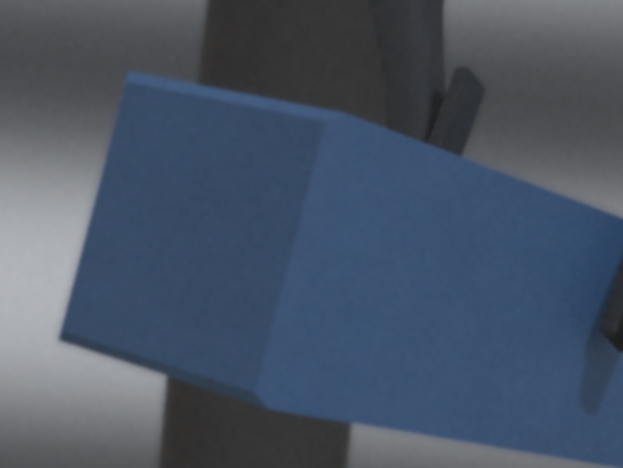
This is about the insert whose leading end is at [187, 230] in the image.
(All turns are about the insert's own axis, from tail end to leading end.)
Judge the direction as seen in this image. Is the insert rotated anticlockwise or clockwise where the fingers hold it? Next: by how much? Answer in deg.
Clockwise, 6 deg
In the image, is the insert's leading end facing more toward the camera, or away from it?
Toward
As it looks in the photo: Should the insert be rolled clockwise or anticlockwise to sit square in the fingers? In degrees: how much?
Anticlockwise, 6 deg
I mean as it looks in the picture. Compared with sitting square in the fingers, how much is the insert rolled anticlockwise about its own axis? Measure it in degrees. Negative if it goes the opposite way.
-6
